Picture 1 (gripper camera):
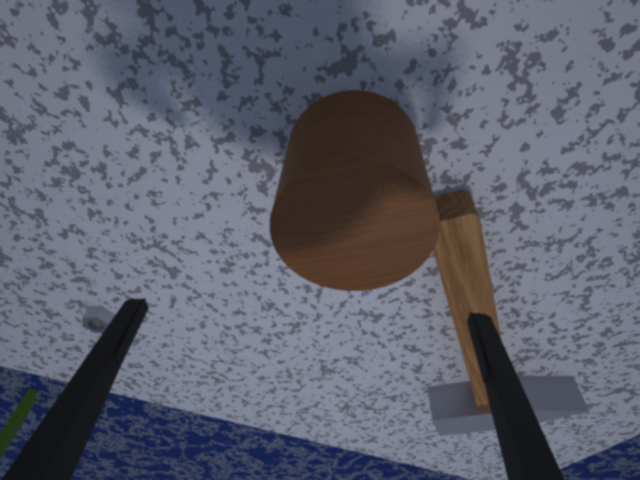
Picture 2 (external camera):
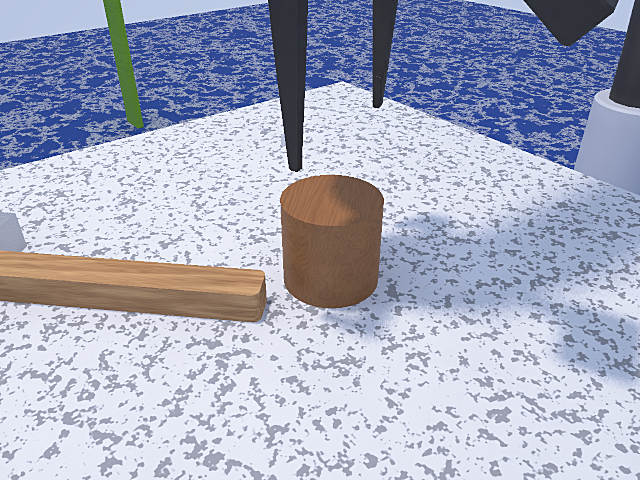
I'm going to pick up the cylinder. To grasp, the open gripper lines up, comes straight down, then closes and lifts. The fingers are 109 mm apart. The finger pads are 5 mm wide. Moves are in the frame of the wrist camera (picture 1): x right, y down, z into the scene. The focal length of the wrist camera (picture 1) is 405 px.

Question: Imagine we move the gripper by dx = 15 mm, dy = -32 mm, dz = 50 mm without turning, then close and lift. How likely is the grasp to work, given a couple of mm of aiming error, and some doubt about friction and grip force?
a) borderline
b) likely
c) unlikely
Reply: b

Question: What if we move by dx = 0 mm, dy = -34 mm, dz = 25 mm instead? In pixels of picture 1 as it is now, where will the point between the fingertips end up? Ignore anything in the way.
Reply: (307, 214)

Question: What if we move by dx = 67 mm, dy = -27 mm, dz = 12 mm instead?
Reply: (489, 229)

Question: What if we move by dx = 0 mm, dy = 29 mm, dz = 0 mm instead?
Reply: (305, 394)

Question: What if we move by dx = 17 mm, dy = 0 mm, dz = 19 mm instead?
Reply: (350, 300)
